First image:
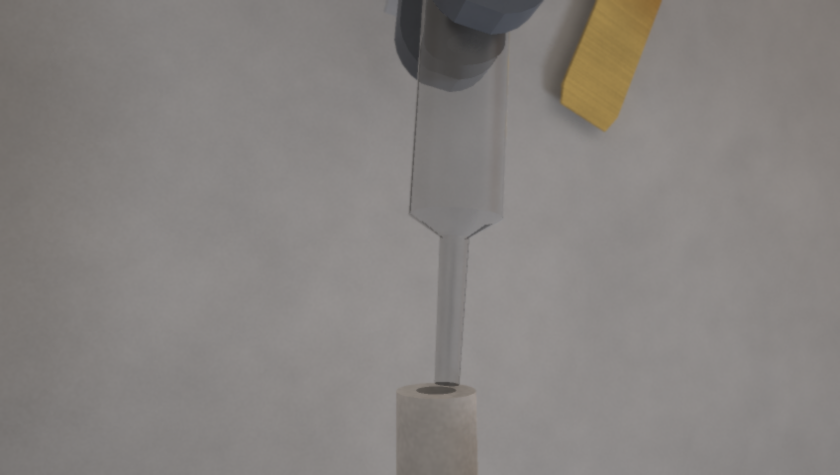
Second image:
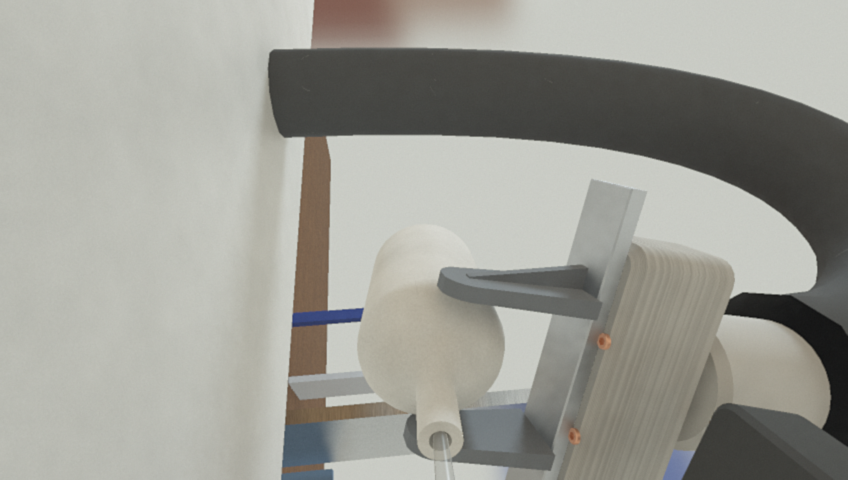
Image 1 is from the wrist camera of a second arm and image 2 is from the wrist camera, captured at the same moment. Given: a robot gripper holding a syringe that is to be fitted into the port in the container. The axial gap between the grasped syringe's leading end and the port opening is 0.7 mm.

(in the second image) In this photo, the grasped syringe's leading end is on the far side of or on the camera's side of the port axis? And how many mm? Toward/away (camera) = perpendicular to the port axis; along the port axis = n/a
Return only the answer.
Camera's side, 2 mm
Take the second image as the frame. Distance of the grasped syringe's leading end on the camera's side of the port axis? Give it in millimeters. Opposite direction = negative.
2
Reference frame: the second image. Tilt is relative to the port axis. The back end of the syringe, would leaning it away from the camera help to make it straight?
Yes
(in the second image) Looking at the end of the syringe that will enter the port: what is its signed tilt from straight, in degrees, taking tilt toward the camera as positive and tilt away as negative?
-4°
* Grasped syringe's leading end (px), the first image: (446, 383)
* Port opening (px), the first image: (436, 390)
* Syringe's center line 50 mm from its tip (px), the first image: (464, 51)
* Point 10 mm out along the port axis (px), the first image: (435, 316)
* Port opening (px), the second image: (440, 441)
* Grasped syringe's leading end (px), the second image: (440, 437)
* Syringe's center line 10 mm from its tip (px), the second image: (443, 465)
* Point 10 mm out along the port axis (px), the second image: (443, 472)
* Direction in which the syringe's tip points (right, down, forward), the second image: [-0.04, -0.20, 0.98]
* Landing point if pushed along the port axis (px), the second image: (439, 435)
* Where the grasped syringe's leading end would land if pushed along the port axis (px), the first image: (447, 389)
